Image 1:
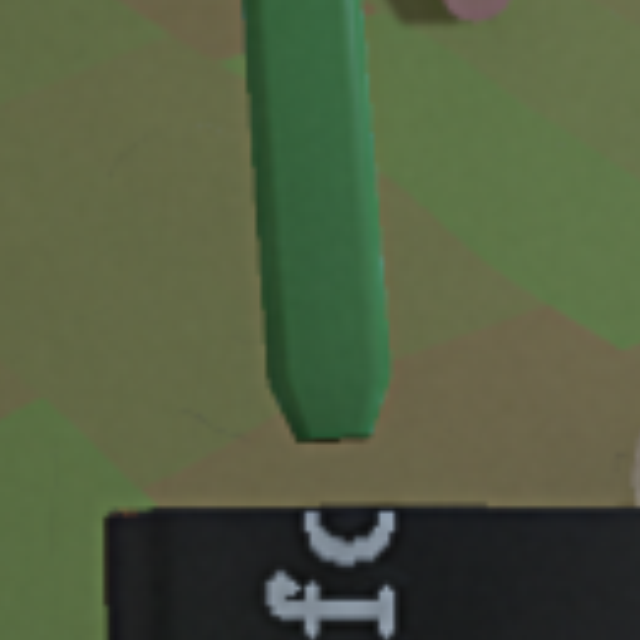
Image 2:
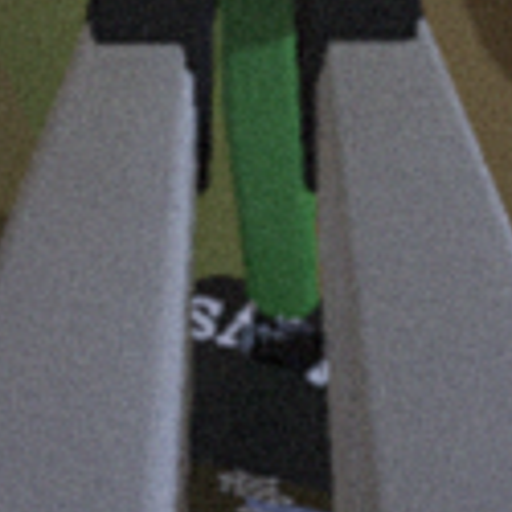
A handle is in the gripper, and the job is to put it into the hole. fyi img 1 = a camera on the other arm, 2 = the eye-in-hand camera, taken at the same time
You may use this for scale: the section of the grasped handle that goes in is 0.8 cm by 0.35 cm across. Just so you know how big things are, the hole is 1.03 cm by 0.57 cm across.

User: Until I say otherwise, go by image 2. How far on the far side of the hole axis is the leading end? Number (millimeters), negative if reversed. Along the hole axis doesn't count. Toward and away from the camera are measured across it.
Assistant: 2.4
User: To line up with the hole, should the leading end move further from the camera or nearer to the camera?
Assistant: nearer
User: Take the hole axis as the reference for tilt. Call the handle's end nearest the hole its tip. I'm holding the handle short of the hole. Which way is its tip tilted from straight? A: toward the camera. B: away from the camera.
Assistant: A
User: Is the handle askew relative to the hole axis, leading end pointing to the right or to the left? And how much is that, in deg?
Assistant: 4 degrees right
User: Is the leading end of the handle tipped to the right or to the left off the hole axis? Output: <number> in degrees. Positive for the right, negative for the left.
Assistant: 4
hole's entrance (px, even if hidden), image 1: x=343, y=513
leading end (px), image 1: x=334, y=439
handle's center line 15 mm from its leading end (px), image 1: x=317, y=216
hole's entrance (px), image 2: x=283, y=344
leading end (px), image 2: x=283, y=310
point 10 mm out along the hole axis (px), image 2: x=285, y=315
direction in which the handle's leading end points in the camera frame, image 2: [0.05, 0.65, 0.76]
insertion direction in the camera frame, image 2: [0.00, 0.58, 0.81]
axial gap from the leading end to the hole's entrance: 4.8 mm
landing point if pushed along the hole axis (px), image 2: x=282, y=324
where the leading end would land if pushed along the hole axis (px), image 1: x=334, y=514
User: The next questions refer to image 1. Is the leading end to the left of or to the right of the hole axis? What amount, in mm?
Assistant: 0.6 mm left
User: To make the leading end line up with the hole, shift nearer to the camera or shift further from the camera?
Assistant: nearer
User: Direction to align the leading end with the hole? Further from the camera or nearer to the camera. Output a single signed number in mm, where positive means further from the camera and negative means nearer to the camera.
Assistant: -2.4
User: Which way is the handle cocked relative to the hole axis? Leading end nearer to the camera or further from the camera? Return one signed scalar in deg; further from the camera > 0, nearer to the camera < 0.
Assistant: -5
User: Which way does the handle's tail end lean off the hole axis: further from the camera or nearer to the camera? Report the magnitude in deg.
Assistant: 5 degrees further
